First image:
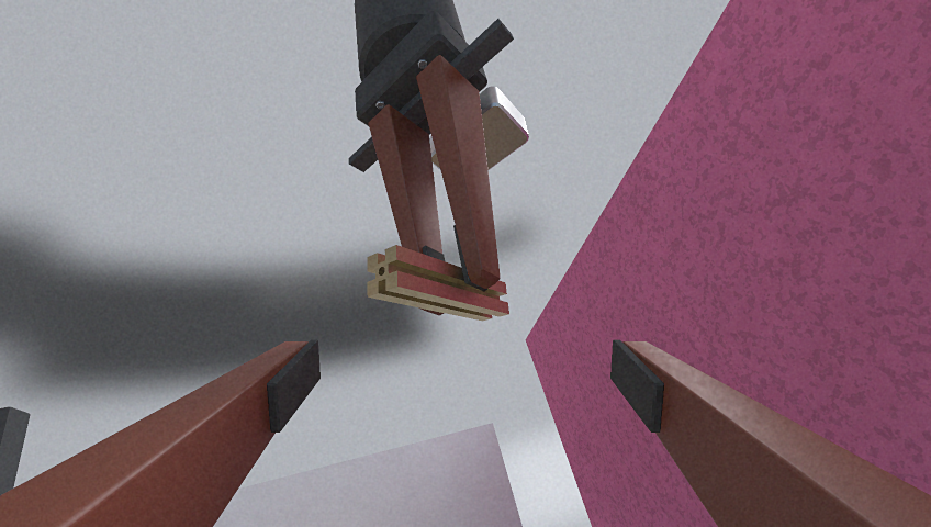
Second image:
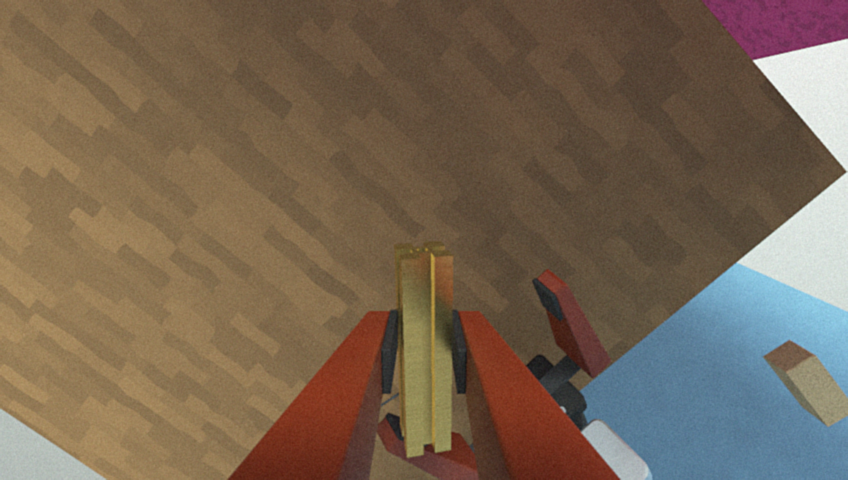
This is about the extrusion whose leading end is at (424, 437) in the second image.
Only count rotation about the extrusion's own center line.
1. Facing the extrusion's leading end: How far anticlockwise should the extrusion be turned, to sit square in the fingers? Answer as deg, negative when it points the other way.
+12.0

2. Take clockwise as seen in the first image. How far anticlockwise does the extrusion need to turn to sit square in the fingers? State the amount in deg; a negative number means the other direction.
+12.0
